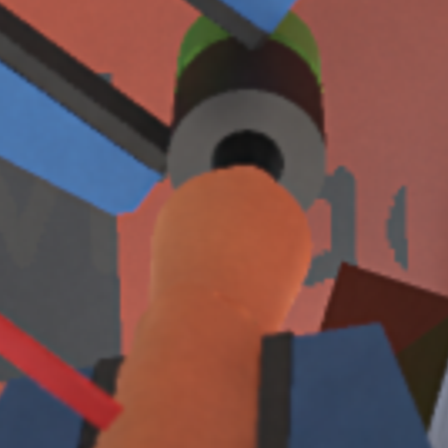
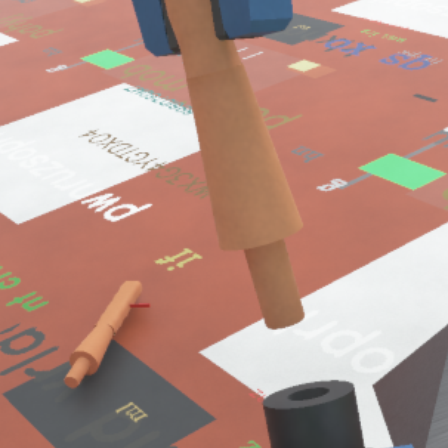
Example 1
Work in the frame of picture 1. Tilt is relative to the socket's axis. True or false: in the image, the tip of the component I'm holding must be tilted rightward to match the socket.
False
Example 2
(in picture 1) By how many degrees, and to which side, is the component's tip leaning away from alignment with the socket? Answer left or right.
4 degrees, right
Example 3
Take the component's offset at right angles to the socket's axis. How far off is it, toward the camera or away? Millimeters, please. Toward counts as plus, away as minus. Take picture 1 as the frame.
+1 mm
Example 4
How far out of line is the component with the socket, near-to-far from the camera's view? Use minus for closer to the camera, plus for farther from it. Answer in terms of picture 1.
-1 mm
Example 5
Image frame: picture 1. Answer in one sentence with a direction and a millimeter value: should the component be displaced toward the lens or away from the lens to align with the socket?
It should be displaced 1 mm away from the lens.
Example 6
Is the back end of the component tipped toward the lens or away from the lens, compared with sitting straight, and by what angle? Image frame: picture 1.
Toward the lens, 8°
